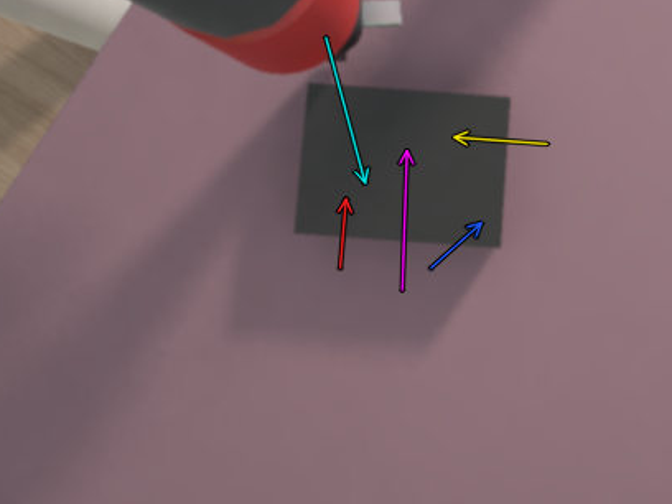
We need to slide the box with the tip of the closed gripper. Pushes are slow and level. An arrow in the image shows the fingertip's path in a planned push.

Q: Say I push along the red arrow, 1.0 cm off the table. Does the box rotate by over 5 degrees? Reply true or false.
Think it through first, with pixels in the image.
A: The push goes from (340, 268) to (346, 199).
In the image, it goes mostly up.
The center of mass is at (405, 165).
The push's line passes left of the center of mass.
Pushing up, left of the center of mass, turns it clockwise.
Answer: true
